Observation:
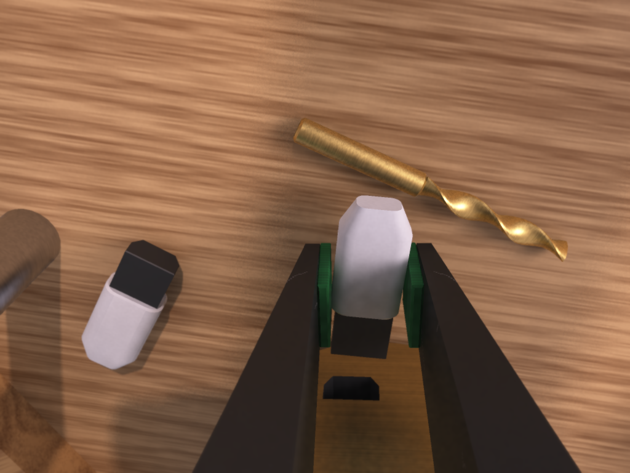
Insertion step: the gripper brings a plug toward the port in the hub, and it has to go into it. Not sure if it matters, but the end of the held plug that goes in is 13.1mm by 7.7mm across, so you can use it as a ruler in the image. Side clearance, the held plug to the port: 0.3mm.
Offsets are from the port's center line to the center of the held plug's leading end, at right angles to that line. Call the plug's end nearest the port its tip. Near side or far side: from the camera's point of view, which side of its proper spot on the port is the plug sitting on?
Far side

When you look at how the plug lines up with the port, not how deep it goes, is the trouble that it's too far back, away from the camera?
Yes

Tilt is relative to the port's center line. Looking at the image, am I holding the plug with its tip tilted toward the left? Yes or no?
Yes

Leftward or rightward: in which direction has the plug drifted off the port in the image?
Rightward

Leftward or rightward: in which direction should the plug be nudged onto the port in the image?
Leftward

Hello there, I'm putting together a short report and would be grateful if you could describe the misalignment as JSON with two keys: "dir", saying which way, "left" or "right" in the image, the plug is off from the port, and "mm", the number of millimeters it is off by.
{"dir": "right", "mm": 1.6}
